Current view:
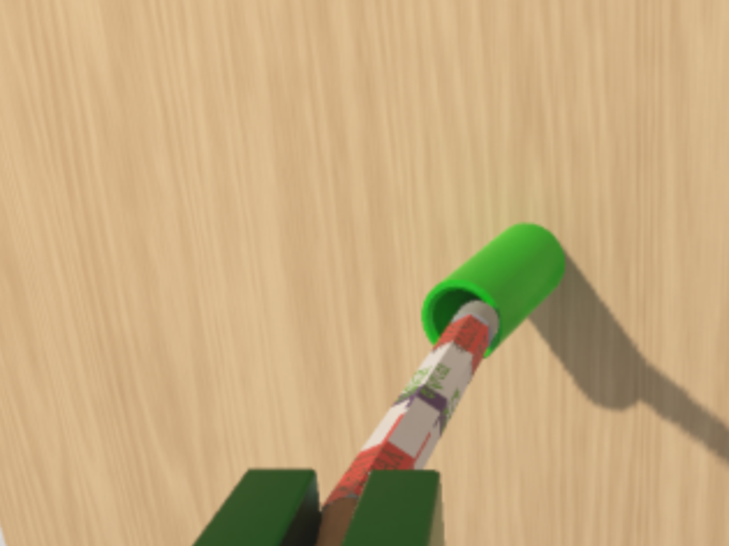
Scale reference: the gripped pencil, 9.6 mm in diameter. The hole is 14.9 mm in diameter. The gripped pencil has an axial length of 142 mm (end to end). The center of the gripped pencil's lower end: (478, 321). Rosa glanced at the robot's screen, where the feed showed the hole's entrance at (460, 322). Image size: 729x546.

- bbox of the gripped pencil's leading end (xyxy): [461, 304, 494, 338]
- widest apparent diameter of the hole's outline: 65 px
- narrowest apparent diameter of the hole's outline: 56 px
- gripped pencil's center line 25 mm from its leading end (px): (461, 348)
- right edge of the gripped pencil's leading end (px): (494, 322)
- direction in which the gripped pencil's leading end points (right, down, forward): [0.12, -0.39, 0.91]
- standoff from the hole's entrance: 3.9 mm
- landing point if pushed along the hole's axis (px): (484, 315)
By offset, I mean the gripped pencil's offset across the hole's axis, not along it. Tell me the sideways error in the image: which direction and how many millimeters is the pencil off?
Right, 5.7 mm
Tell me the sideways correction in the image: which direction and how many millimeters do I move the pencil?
Left, 5.7 mm
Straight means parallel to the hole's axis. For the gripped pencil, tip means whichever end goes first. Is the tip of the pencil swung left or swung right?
It's swung left.
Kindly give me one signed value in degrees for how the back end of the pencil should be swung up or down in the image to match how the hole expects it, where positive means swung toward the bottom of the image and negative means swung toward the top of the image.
+8°
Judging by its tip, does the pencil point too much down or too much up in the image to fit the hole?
down
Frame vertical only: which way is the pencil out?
Toward the top
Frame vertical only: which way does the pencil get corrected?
Toward the bottom
